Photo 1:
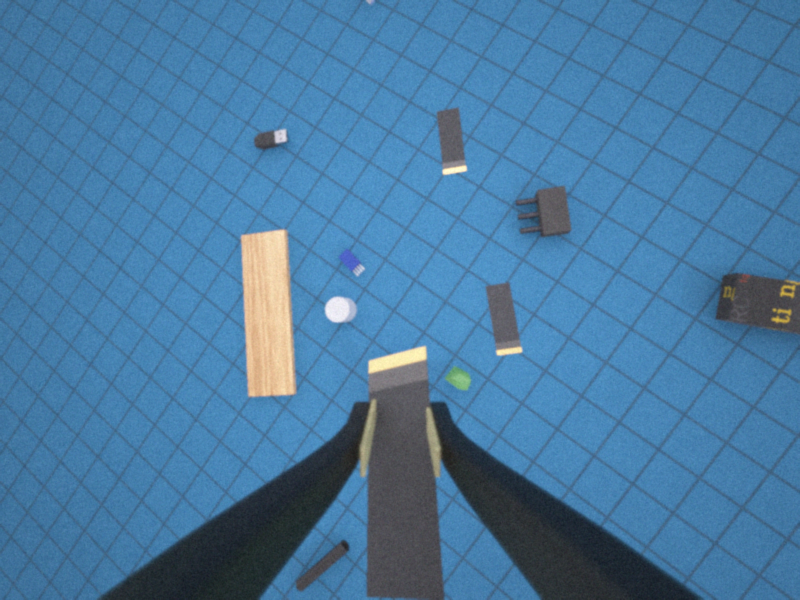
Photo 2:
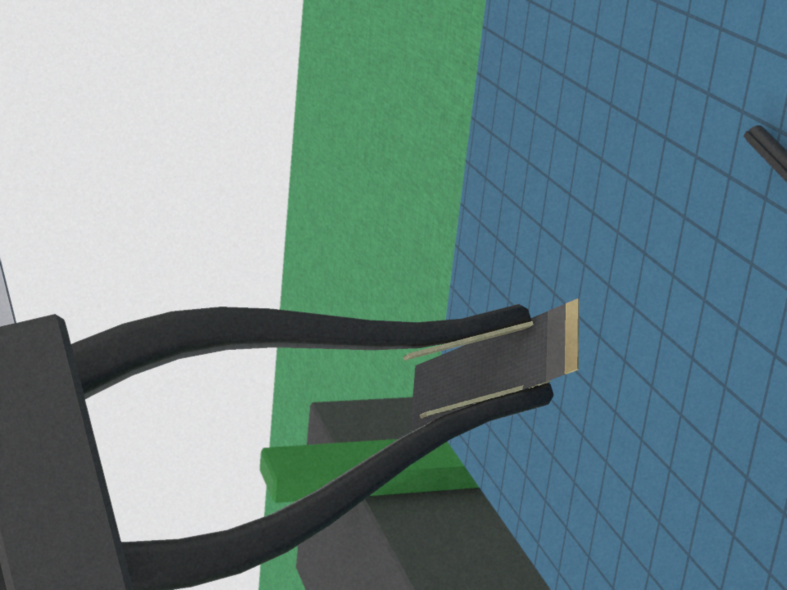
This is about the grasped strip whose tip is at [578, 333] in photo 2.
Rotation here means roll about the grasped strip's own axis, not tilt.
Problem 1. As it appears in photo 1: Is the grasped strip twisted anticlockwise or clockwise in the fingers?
Anticlockwise

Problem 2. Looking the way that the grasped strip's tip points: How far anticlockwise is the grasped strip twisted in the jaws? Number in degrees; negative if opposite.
30

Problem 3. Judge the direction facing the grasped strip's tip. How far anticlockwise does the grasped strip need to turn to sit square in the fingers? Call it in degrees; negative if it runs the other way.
30

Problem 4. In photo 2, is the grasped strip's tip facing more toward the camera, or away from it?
Toward

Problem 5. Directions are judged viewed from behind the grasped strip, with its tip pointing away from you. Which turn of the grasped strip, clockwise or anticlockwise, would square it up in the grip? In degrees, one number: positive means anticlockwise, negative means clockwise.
-30
